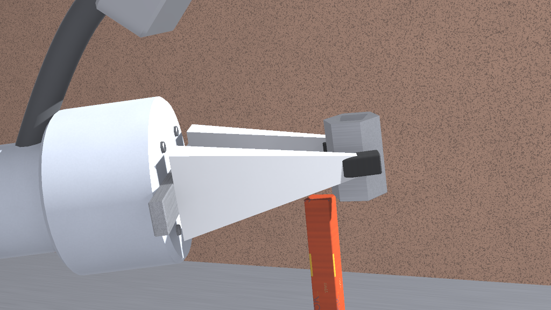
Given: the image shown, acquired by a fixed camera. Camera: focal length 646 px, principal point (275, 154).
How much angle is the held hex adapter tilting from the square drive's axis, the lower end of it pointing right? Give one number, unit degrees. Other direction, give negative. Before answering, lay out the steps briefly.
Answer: Lower end at (359, 193)
30 mm back along its center line: (352, 131)
If it were straight, that would be at (354, 129)
The difference has a component of 2.4 px left
At about 2.2 px/mm, that's 2.4 / 2.2 = 1.1 mm
Its rear end leans asin(1.1 / 30) = 2° that way, so its lower end points right
So: 2
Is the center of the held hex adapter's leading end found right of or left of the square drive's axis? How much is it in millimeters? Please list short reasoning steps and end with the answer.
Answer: Lower end at (359, 193), square drive at (319, 197)
Gap along the axis ≈ 3.5 mm
Pushed straight on, it lands at (360, 200)
Its miss has a component of 39.8 px right
Scale that way ≈ 2.09 px/mm
Offset = 39.8 / 2.09 = 19.0 mm
So: Right, 19.0 mm
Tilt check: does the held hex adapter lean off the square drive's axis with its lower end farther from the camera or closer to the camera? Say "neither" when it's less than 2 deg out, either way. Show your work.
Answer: If it were straight, the held hex adapter would be seen about 78° from end-on
It's seen about 72° from end-on
Its rear end leans 78 - 72 = 6° closer to the camera, so its lower end points farther from the camera
So: Farther
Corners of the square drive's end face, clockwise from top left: (303, 200), (311, 194), (335, 194), (328, 199)
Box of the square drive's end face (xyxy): [303, 194, 335, 200]
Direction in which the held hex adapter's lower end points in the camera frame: [0.14, 0.96, 0.23]
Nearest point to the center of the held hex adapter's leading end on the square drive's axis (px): (319, 190)
